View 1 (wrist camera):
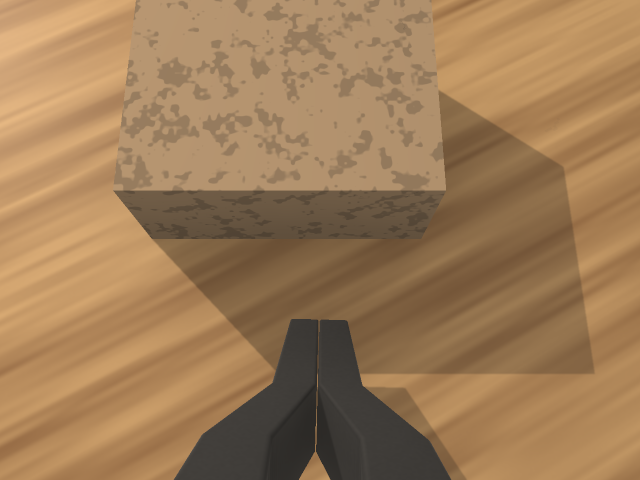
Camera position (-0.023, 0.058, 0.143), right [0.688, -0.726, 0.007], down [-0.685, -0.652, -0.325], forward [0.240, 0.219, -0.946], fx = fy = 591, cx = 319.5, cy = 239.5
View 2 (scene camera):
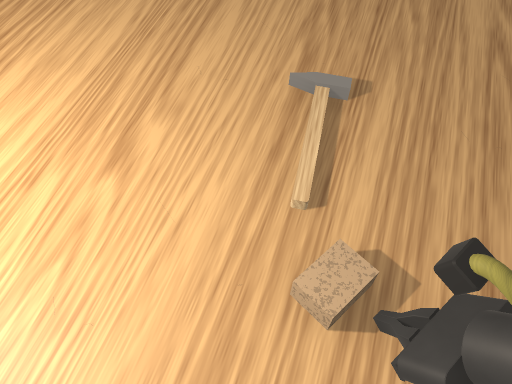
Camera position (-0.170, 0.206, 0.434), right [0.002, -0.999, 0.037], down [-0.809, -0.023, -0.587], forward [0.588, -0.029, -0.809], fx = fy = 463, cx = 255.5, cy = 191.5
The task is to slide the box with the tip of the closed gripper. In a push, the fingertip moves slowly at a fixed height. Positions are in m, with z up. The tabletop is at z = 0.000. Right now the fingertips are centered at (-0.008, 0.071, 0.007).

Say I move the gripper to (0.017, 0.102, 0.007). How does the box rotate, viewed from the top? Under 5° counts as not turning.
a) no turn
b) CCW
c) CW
a
